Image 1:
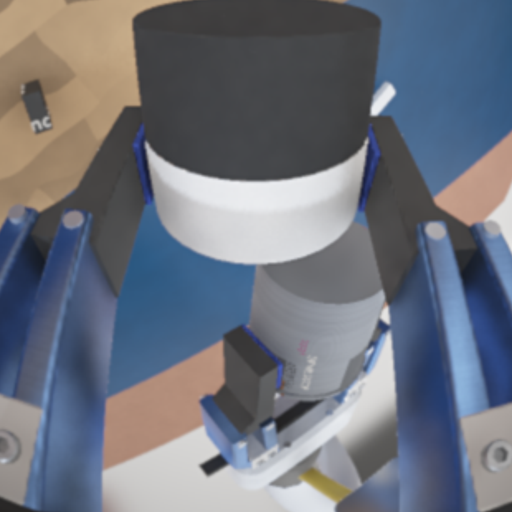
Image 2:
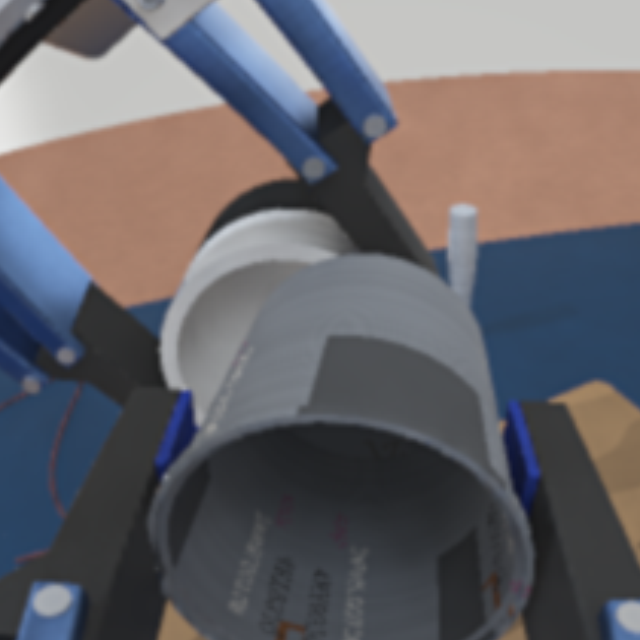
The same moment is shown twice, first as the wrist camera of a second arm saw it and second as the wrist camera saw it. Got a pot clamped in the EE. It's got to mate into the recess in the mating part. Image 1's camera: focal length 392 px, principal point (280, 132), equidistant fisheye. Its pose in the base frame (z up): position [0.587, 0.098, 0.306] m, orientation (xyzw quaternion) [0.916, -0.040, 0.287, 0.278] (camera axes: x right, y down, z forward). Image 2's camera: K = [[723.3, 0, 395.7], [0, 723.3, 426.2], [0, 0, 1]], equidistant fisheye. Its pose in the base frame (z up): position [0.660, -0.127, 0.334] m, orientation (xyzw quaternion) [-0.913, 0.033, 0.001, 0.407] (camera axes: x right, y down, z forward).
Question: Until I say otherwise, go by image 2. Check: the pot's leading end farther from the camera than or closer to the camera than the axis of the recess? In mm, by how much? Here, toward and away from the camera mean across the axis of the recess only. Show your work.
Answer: Image 2: leading end at (365, 364), recess at (284, 361)
Image 1: leading end at (327, 253), recess at (256, 191)
Let g be the gap along the axis, d the offset away from image 2's camera, and s the offset to the right in image 2
s ≈ 18.4 mm
In image 2 it looks -1.7 mm out along the axis: 0.51 g + 0.86 d - 0.09 s = -1.7
In image 1 it looks 22.9 mm out along the axis: 0.81 g - 0.45 d - 0.36 s = 22.9
Solving: g = 27.4 mm, d = -16.3 mm
So: 16.3 mm closer
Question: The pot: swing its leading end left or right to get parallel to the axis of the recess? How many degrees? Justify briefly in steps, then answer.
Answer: Leading end at (365, 364)
50 mm back along its center line: (342, 533)
If it were straight, that would be at (373, 536)
The difference has a component of 30.8 px left
At about 6.67 px/mm, that's 30.8 / 6.67 = 4.6 mm
Its rear end leans asin(4.6 / 50) = 5° that way, so its leading end points right
So: 5° left
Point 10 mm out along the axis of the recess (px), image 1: (257, 215)
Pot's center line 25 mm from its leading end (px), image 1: (316, 300)
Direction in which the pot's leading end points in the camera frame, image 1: [0.09, -0.91, -0.40]
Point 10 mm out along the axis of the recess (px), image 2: (280, 382)
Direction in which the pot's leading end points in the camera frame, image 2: [0.04, -0.57, 0.82]
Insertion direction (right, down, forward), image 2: [-0.06, -0.58, 0.81]
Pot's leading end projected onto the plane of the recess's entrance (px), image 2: (363, 306)
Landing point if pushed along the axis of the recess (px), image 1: (335, 191)
